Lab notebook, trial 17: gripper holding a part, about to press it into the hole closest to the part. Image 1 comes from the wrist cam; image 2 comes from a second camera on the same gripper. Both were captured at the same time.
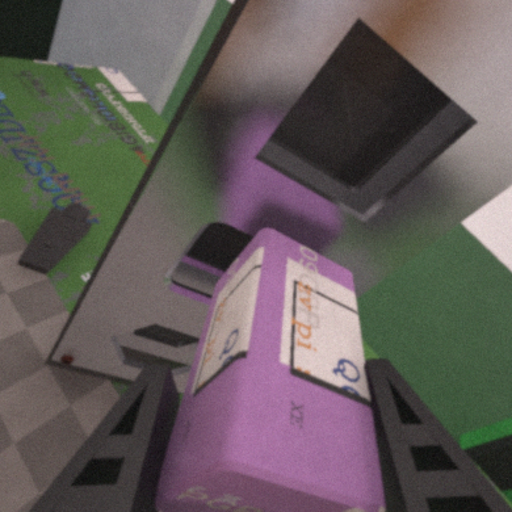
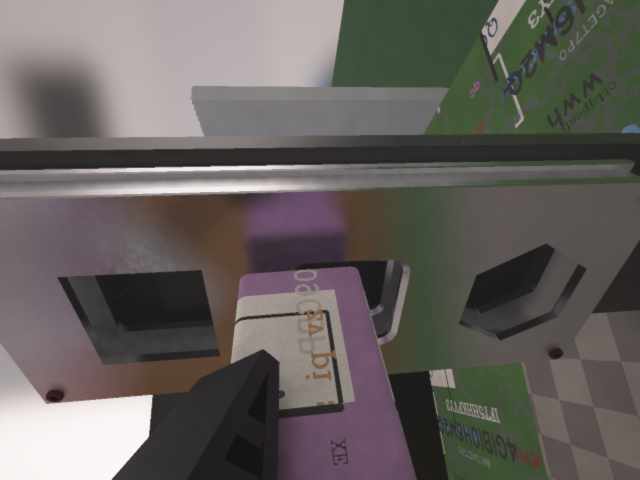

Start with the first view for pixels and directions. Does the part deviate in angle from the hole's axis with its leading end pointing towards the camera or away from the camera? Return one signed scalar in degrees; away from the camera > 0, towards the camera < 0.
+3
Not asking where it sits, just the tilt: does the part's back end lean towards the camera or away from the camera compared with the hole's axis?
Towards
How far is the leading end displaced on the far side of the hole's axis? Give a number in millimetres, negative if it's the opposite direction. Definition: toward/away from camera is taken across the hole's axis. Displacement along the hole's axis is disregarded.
-8.3
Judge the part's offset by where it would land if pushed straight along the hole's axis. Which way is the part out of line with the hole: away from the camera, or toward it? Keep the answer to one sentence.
It is out of line toward the camera.
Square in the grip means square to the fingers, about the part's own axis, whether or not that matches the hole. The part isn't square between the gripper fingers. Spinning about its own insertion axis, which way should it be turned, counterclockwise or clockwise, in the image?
counterclockwise
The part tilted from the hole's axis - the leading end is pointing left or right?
Right
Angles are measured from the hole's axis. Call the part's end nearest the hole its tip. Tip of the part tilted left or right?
Right
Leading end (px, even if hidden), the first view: (282, 279)
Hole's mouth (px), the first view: (234, 276)
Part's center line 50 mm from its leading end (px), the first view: (263, 494)
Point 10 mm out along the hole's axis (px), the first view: (231, 302)
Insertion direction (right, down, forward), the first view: [-0.01, -0.62, 0.79]
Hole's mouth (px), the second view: (345, 308)
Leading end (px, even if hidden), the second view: (301, 307)
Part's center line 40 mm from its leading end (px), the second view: (314, 467)
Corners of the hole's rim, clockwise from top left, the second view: (289, 268), (407, 262), (390, 341), (292, 348)
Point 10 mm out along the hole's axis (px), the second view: (351, 332)
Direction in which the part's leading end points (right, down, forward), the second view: [-0.11, -0.63, 0.77]
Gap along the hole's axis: 6.8 mm
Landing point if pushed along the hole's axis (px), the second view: (300, 291)
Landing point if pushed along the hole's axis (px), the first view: (281, 261)
